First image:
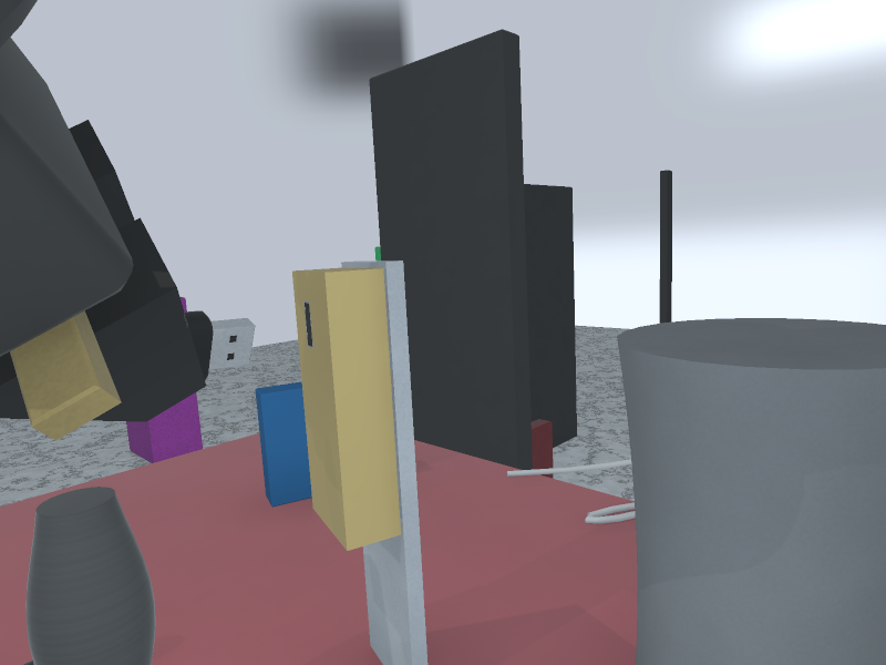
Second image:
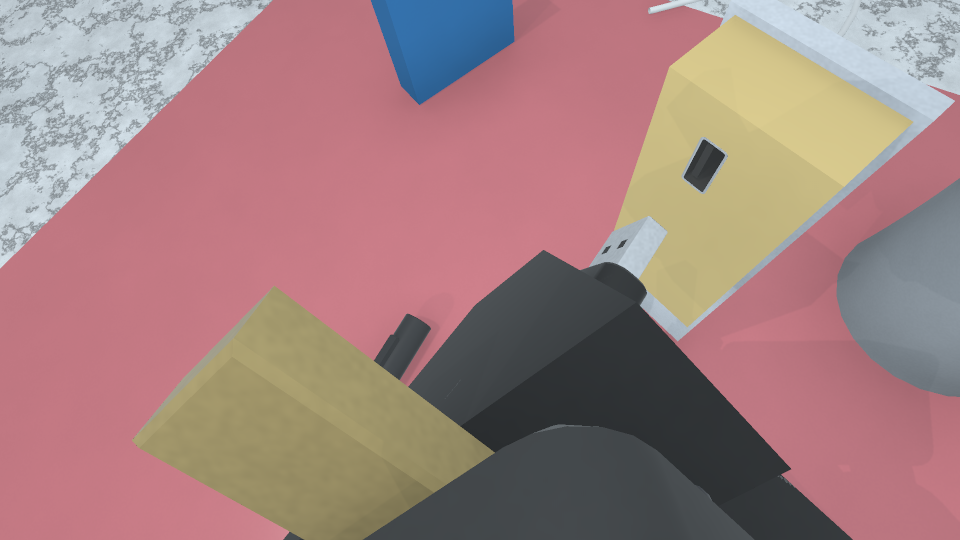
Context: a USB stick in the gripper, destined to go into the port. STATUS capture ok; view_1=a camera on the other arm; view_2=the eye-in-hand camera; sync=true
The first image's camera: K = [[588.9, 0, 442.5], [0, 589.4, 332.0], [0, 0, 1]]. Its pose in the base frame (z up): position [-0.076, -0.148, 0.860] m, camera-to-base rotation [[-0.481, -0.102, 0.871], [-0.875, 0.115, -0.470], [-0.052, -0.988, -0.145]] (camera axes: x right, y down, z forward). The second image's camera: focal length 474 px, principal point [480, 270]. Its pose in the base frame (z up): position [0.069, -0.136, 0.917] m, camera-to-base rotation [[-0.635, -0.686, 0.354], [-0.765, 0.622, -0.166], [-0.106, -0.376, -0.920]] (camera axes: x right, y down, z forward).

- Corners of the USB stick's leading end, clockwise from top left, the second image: [612, 231], [649, 214], [669, 231], [629, 245]

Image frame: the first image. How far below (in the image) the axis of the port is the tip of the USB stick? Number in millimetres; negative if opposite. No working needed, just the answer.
+3

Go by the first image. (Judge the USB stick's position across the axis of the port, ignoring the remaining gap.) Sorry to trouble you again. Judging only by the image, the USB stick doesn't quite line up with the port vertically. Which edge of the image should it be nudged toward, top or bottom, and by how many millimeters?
Top, 3 mm
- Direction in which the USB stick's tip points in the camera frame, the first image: [0.72, -0.11, 0.68]

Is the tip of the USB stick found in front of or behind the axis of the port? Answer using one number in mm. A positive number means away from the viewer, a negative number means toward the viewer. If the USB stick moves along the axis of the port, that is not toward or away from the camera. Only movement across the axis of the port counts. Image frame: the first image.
0
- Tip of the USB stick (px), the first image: [249, 341]
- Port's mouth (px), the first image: [308, 324]
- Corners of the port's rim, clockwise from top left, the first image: [304, 302], [309, 303], [312, 347], [308, 345]
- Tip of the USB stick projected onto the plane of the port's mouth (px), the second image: [701, 177]

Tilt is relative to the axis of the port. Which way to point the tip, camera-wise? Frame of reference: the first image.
Toward the camera.

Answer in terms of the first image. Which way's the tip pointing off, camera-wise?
Away from the camera.
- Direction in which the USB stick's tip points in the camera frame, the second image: [0.58, -0.77, 0.28]
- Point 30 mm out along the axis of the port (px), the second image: [583, 268]
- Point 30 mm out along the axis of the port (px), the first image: [193, 337]
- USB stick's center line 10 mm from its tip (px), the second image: [611, 273]
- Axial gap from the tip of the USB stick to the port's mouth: 17 mm
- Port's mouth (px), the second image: [703, 167]

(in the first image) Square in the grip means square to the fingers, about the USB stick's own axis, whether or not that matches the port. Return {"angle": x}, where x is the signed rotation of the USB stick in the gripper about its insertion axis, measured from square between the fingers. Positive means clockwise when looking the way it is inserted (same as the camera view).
{"angle": -14}

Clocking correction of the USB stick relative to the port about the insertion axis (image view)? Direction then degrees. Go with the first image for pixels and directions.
CCW 25 deg

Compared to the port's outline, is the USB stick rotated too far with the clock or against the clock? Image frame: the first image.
with
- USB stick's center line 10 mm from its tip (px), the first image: [211, 345]
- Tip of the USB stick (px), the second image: [638, 231]
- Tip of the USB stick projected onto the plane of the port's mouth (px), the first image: [310, 333]
